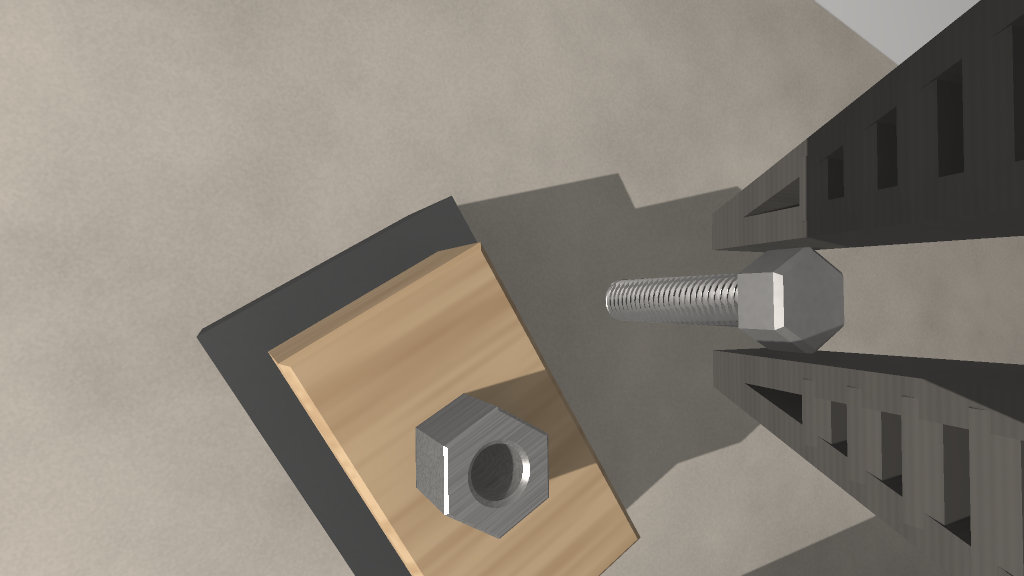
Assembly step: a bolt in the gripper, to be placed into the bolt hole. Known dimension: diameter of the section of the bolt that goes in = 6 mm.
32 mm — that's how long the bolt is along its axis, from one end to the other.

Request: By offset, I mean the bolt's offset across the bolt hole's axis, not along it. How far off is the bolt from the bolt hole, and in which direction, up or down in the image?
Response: 27 mm up
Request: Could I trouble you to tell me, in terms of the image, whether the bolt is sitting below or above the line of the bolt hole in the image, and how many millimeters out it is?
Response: Above, 27 mm
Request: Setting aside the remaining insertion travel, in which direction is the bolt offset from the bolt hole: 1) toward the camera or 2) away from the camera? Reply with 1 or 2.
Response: 2
